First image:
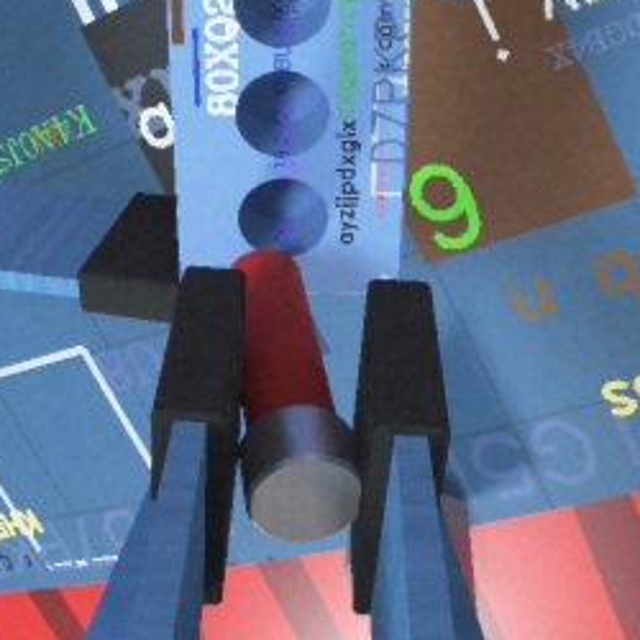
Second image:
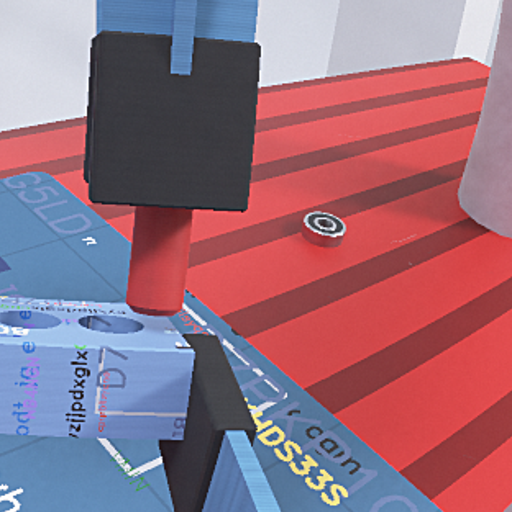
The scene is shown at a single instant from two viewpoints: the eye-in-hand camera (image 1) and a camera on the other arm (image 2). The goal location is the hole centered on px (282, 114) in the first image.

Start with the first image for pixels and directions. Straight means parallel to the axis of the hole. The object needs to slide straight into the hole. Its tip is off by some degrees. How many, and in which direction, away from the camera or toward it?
2 degrees, toward the camera.
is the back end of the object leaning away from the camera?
yes
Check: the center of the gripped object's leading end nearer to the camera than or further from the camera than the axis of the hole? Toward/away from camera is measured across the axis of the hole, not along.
further
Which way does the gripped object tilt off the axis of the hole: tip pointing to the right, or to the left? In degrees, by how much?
5° left
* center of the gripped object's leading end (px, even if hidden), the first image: [262, 276]
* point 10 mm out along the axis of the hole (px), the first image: [284, 149]
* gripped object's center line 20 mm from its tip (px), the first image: [280, 370]
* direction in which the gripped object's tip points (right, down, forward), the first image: [-0.16, -0.42, 0.89]
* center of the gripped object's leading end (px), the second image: [153, 312]
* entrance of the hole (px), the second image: [27, 319]
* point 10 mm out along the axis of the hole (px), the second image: [31, 263]
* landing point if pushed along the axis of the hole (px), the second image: [151, 330]
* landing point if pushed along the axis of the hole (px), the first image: [262, 263]
